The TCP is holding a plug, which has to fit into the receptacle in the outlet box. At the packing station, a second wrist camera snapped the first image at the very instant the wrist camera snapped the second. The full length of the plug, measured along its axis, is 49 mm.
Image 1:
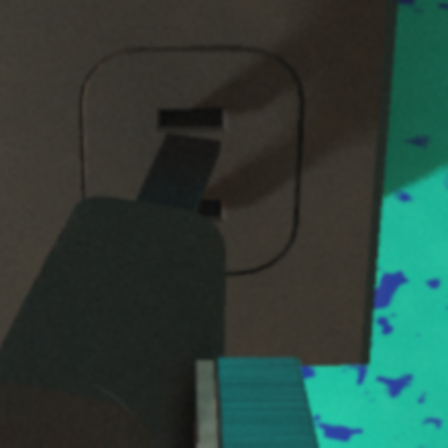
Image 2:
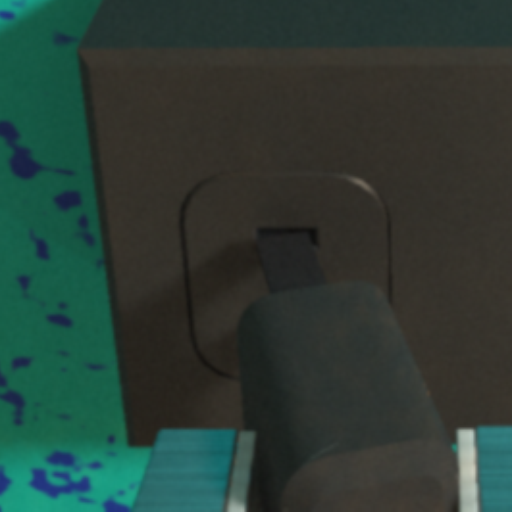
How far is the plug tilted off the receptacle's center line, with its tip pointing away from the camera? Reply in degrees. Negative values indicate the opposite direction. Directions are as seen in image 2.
5

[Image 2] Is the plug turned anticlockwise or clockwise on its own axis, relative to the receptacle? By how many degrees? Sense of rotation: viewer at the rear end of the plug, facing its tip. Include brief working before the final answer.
Across its tip, its midline runs from (258, 287) to (309, 279)
Matched to the receptacle, that would run from (258, 287) to (309, 279)
So it's rolled about 0°
So: 0°

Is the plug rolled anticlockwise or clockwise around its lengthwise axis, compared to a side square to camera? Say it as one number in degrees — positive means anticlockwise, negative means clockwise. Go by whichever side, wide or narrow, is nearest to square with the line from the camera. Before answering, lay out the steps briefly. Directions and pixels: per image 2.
Across its tip, its midline runs from (258, 287) to (309, 279)
Square to the camera, that would run from (259, 291) to (308, 274)
So it's rolled about 12° clockwise
So: -12

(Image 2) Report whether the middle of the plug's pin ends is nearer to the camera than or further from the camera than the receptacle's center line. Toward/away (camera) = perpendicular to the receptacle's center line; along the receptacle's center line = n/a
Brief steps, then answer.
Image 2: tip at (283, 283), receptacle at (288, 281)
Image 1: tip at (194, 185), receptacle at (191, 166)
Let g be the gap along the axis, d the offset away from image 2's camera, and s the offset to the right in image 2
s ≈ -0.5 mm
In image 2 it looks 0.3 mm out along the axis: 0.59 g + 0.81 d = 0.3
In image 1 it looks 2.2 mm out along the axis: 0.56 g - 0.81 d - 0.17 s = 2.2
Solving: g = 2.1 mm, d = -1.2 mm
So: nearer

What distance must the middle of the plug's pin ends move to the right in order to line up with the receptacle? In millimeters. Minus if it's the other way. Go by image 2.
0.5

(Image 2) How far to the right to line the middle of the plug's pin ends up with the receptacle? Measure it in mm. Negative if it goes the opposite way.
0.5

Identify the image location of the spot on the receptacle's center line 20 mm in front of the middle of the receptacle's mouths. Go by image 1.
(195, 275)

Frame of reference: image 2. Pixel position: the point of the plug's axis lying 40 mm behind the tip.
(357, 505)

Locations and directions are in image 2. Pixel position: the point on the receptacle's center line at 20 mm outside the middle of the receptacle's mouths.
(272, 386)

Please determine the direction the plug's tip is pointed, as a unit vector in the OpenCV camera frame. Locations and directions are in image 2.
[-0.28, -0.39, 0.88]

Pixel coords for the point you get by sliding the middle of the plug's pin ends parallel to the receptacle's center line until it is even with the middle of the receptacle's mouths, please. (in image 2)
(285, 273)

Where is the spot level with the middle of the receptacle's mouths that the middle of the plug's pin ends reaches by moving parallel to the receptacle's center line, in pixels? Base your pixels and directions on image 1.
(193, 174)

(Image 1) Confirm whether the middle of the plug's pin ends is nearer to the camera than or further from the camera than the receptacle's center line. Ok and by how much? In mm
further, 1.2 mm

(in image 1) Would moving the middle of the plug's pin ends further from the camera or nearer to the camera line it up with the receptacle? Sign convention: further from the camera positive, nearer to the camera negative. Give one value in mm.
-1.2
